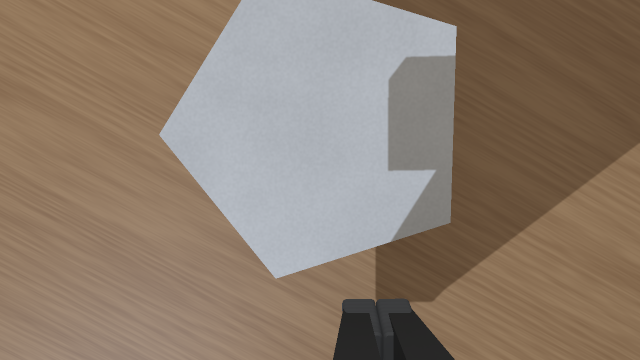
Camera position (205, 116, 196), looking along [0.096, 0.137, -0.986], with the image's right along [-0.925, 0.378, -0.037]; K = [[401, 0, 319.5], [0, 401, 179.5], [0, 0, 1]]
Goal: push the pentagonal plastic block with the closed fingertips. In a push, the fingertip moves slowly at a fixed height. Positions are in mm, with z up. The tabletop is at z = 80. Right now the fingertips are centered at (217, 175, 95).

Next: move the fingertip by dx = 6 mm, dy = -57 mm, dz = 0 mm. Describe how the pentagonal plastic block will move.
It slides, and turns clockwise by about 30° (seen from above).

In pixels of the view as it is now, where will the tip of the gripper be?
(270, 147)

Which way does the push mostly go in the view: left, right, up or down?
up

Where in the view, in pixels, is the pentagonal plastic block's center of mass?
(321, 128)

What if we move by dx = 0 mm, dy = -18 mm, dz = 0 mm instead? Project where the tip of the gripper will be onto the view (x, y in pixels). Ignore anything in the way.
(350, 275)
